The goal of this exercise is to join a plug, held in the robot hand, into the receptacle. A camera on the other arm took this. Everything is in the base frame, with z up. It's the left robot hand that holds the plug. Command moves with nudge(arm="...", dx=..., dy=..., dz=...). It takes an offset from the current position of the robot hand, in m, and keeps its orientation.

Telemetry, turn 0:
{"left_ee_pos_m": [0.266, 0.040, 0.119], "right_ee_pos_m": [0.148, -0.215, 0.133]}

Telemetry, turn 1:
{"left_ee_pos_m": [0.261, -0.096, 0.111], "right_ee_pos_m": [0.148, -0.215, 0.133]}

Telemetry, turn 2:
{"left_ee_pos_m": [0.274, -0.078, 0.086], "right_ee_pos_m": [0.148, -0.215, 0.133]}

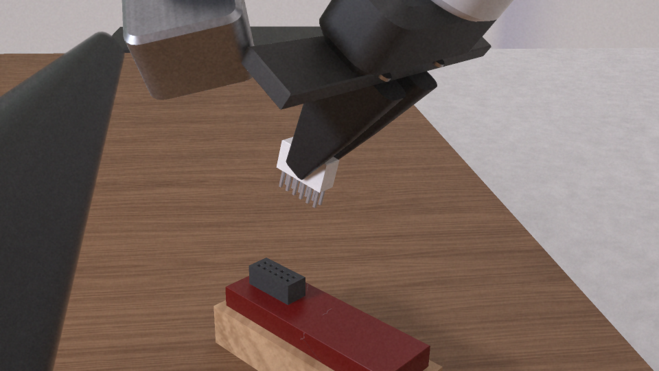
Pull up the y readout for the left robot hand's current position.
-0.078 m
